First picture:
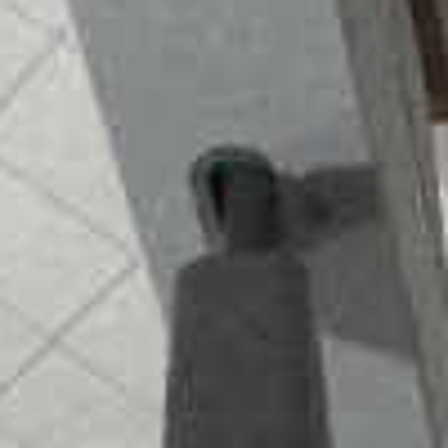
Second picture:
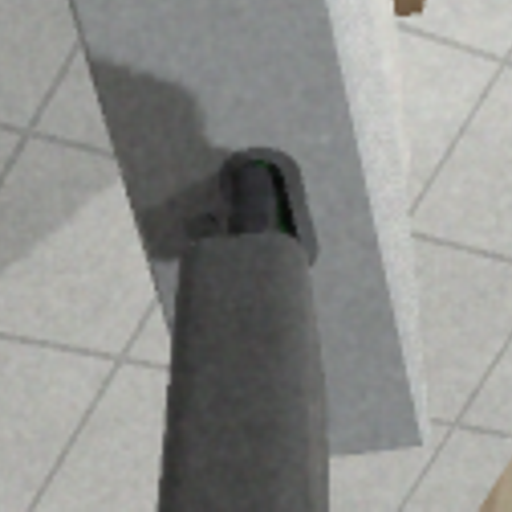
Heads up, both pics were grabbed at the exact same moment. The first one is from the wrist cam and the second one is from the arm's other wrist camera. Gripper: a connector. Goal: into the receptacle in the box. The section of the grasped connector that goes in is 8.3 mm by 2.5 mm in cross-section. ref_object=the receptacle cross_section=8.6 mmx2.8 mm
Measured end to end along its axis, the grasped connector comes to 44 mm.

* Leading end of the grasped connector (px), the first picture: (254, 219)
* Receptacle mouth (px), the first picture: (242, 215)
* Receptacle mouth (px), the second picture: (269, 214)
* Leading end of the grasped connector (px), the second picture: (257, 214)
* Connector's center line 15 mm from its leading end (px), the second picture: (250, 466)
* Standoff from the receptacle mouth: 0 mm
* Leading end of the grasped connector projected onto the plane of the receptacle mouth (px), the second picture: (257, 212)
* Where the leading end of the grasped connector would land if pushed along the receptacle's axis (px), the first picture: (254, 217)

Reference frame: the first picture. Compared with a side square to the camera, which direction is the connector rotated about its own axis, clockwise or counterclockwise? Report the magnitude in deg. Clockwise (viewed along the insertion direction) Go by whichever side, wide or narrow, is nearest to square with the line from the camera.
Counterclockwise, 7°

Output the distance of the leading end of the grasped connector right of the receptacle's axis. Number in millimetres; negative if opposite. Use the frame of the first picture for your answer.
+1

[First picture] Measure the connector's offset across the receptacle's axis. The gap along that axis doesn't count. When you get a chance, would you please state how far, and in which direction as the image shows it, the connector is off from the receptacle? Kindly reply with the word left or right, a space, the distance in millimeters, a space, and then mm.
right 1 mm

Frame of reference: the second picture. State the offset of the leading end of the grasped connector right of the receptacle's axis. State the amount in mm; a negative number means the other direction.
-1

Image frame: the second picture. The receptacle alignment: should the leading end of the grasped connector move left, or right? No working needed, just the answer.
Right
